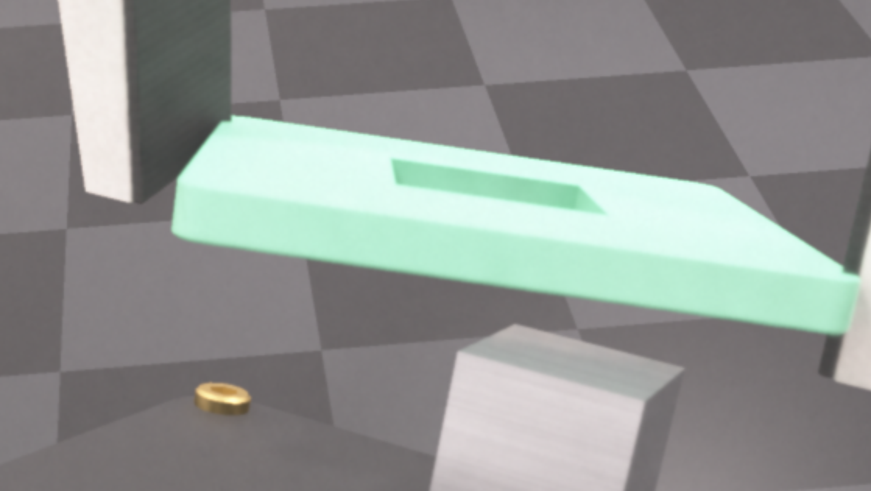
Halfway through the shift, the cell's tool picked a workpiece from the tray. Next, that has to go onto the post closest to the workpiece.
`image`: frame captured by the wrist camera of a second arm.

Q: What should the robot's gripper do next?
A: Twist the workpiece 23° clockwise, as seen from its rear end. Shift the workpiece 10.3 mm right and 2.4 mm closer to the camera. Then guide it straight on.

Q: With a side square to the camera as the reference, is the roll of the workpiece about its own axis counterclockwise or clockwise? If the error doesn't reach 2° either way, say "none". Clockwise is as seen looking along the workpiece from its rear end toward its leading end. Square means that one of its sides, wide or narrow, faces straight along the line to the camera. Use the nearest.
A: counterclockwise

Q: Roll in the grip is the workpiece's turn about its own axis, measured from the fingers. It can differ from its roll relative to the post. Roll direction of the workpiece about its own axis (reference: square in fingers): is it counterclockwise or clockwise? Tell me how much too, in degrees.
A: counterclockwise, 23°
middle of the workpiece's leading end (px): (485, 230)
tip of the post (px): (575, 360)
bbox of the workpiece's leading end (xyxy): [167, 153, 857, 338]
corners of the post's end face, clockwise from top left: (457, 351), (515, 324), (685, 368), (644, 401)
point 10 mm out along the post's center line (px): (599, 252)
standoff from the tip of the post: 9.6 mm
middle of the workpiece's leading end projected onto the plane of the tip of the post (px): (465, 331)
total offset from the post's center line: 10.6 mm
